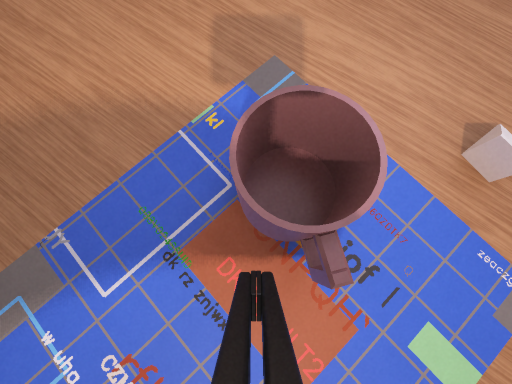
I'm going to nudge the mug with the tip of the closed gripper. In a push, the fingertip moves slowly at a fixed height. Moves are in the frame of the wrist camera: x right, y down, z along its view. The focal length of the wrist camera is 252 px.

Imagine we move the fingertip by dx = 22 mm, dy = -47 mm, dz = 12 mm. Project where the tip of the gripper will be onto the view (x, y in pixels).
(295, 190)

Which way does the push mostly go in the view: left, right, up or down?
up

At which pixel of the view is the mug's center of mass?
(297, 187)

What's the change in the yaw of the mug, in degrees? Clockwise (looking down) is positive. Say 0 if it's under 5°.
0

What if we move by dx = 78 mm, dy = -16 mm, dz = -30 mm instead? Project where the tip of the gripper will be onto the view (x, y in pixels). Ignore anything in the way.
(454, 268)

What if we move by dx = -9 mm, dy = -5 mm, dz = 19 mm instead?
(240, 262)

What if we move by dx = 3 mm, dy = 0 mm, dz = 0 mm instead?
(262, 283)

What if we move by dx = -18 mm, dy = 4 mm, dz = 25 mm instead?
(225, 275)
